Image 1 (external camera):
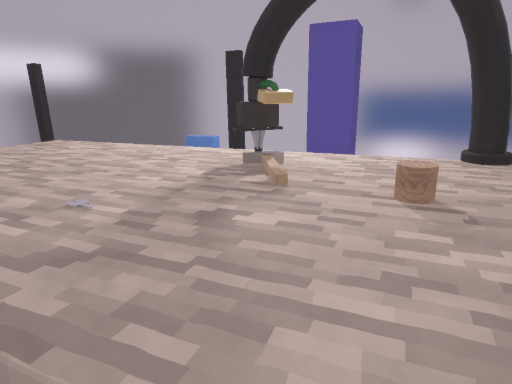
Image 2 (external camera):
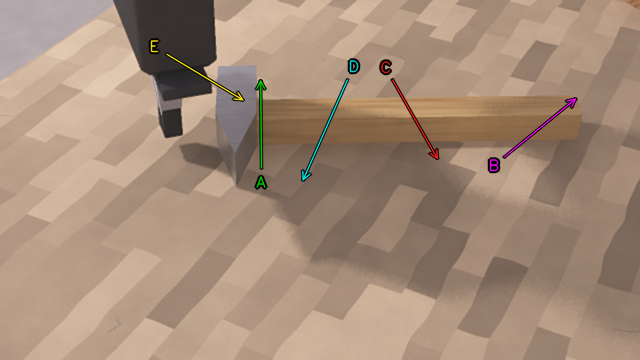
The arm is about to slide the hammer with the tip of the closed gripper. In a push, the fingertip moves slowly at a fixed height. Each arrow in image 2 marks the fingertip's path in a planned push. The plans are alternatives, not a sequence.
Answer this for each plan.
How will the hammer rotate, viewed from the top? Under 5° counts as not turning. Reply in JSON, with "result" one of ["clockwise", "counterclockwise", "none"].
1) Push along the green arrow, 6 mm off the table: {"result": "counterclockwise"}
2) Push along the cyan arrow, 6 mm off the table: {"result": "clockwise"}
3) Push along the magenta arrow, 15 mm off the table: {"result": "counterclockwise"}
